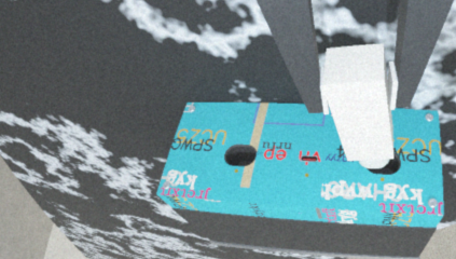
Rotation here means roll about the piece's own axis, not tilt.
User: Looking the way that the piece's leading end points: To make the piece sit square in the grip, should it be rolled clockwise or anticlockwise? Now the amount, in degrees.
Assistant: 6 deg anticlockwise
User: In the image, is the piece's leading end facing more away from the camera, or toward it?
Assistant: Away
